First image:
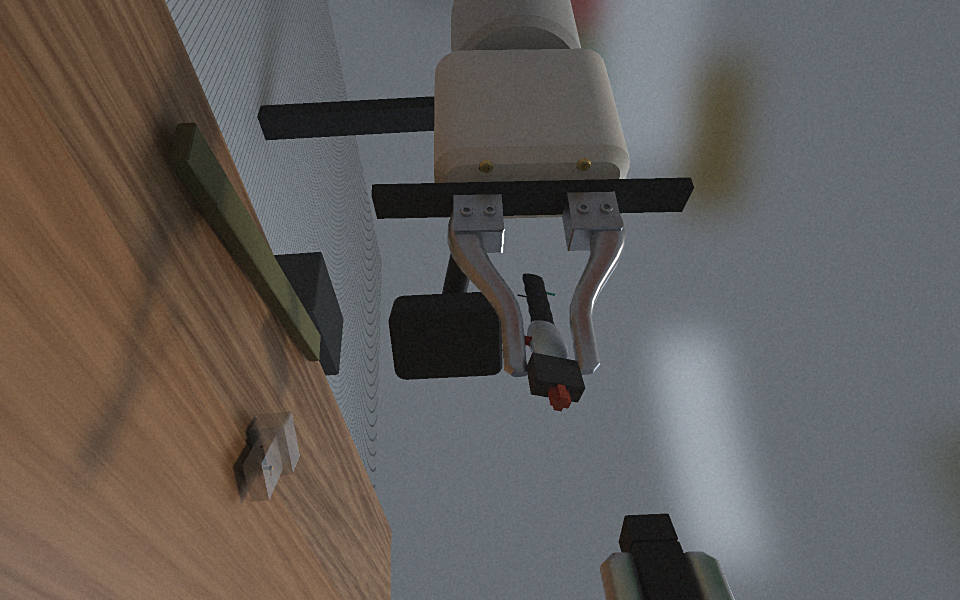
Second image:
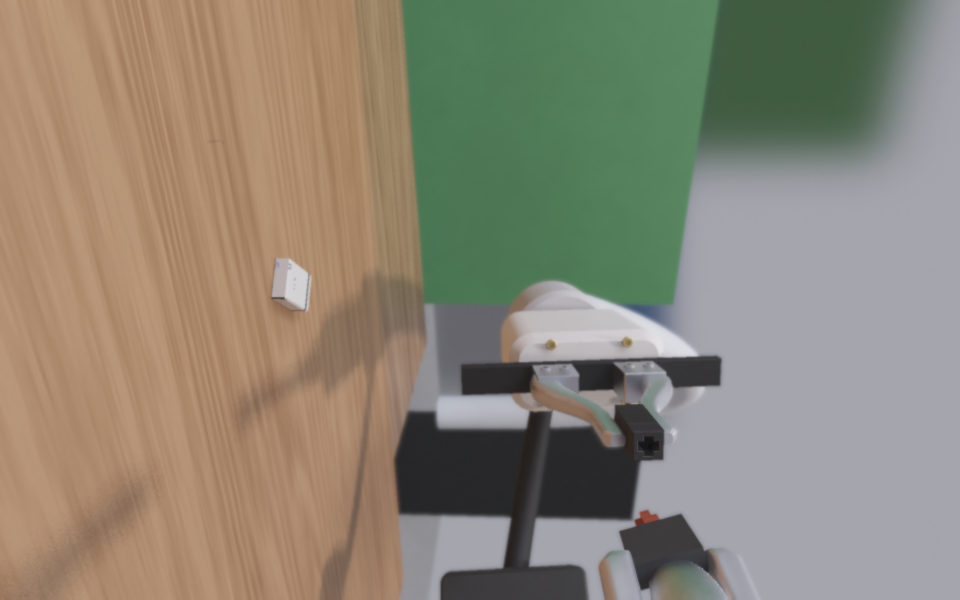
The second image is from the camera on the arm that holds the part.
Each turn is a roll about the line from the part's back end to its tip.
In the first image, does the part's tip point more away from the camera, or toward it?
toward
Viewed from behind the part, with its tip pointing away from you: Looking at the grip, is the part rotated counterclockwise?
yes
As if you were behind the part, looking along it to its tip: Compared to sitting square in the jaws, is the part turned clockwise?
no
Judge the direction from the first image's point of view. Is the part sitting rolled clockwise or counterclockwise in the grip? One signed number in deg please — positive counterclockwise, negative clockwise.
-15.8
